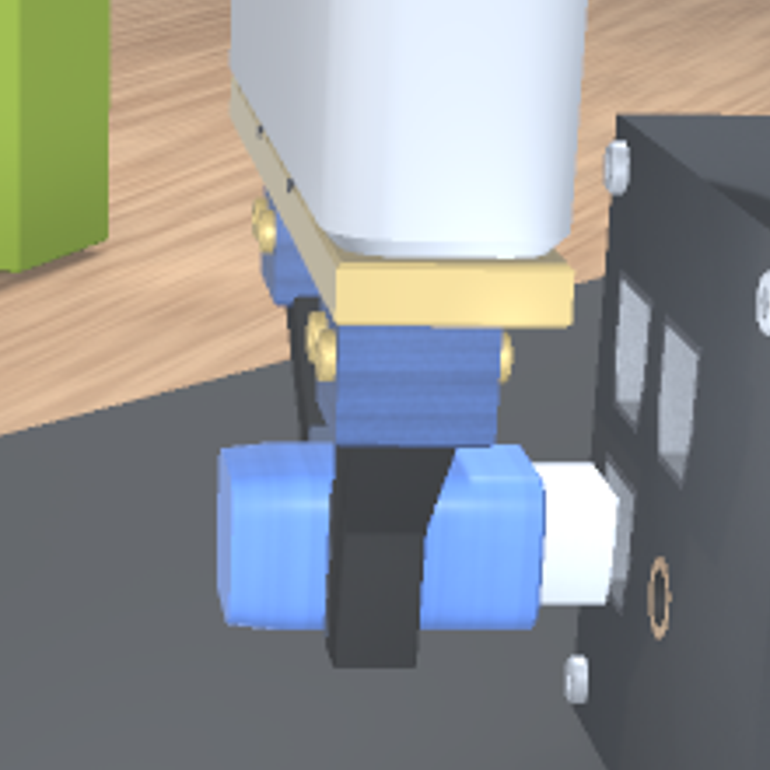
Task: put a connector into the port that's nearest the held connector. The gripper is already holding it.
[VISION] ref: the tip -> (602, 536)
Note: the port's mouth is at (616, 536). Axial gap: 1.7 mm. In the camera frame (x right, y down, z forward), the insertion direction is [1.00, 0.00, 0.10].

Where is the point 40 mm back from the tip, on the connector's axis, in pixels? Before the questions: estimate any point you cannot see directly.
(269, 535)

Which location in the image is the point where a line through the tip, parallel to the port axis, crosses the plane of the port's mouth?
(616, 536)

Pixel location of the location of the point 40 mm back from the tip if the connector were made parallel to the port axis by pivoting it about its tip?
(269, 535)

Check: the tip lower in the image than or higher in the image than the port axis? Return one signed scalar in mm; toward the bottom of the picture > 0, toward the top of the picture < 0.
0

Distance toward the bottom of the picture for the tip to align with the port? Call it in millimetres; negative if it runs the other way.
0
